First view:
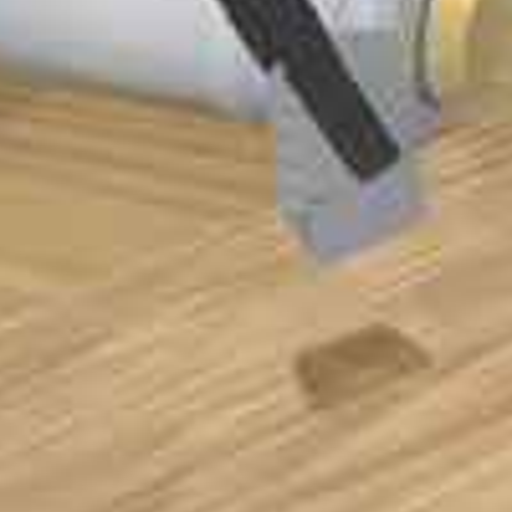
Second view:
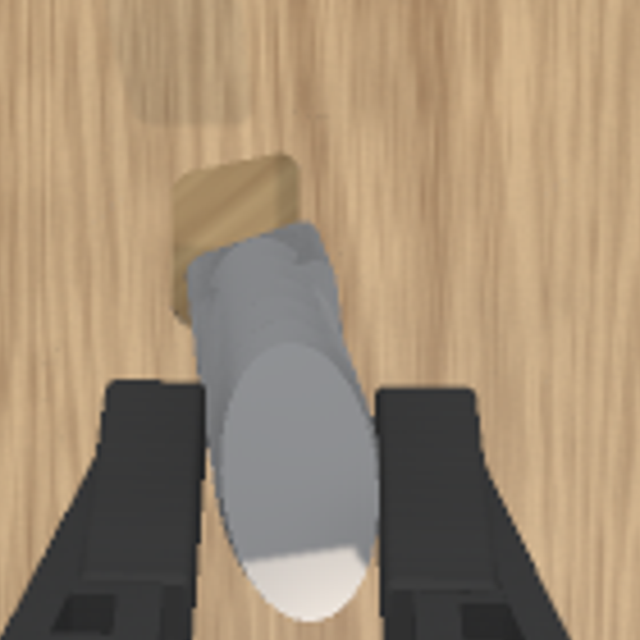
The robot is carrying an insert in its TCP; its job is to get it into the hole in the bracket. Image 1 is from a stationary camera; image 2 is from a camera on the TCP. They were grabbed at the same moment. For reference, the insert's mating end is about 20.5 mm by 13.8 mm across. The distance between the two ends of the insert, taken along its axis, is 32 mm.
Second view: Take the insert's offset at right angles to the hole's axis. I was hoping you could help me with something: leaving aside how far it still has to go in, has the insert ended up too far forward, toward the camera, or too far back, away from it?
forward

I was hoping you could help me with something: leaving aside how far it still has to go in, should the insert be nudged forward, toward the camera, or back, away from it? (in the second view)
back

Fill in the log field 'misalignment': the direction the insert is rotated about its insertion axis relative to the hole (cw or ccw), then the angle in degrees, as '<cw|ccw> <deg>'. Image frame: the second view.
ccw 6
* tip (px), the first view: x=352, y=224
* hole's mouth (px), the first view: x=357, y=364
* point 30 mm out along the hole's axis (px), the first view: x=332, y=224
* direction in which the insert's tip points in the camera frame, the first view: [0.02, 0.81, 0.59]
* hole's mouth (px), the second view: x=236, y=247
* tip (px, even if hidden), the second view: x=261, y=328
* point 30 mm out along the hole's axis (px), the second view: x=262, y=367
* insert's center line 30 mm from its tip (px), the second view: x=296, y=468
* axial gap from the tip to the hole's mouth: 28.5 mm
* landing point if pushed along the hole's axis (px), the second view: x=236, y=220
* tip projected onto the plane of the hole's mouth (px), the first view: x=375, y=357

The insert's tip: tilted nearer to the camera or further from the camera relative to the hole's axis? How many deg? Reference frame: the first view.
nearer, 1 deg

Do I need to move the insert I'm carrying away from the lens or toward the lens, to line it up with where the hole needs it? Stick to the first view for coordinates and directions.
I need to move it toward the lens.

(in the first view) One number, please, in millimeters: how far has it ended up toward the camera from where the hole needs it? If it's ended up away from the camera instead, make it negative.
-1.0 mm
